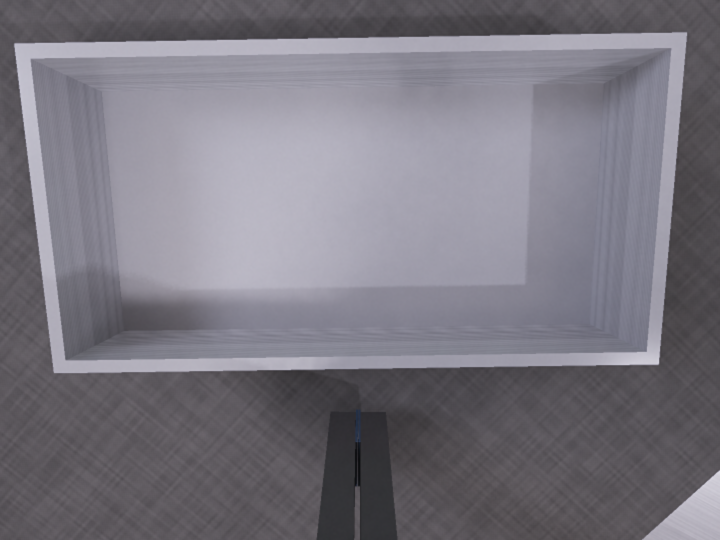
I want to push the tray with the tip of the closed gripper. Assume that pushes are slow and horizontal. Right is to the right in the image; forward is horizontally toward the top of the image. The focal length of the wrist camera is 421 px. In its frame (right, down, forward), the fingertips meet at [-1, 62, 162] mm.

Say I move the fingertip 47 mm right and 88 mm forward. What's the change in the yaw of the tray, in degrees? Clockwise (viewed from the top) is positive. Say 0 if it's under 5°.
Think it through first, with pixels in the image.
The push goes from [358, 430] to [489, 199].
In the image, it goes mostly up.
The center of mass is at [354, 212].
The push's line passes right of the center of mass.
Pushing up, right of the center of mass, turns it counterclockwise.
Answer: -31
